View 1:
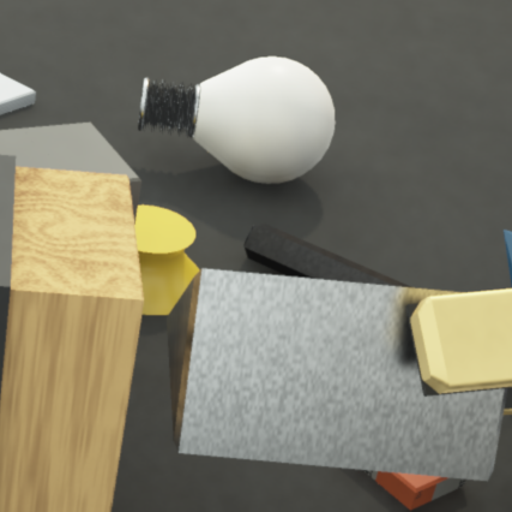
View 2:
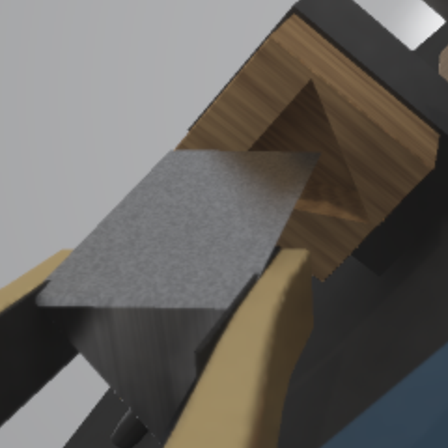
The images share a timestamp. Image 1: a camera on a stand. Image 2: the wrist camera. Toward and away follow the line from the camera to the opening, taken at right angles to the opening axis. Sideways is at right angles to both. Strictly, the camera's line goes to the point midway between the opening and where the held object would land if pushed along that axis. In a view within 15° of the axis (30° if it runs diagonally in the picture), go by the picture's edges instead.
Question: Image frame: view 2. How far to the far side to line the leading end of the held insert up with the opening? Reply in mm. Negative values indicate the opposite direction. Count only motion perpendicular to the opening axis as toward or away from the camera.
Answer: -5.5
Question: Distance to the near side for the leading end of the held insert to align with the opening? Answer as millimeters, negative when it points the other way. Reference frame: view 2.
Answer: 5.5
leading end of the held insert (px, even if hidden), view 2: [251, 188]
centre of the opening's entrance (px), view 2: [297, 166]
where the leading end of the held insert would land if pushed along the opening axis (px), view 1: [125, 340]
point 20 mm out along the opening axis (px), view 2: [276, 205]
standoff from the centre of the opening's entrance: 9.6 mm
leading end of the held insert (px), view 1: [177, 344]
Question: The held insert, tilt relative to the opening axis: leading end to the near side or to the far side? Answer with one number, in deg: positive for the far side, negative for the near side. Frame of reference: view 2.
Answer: -0.8
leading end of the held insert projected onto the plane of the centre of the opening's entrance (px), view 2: [263, 170]
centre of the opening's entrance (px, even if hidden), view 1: [119, 344]
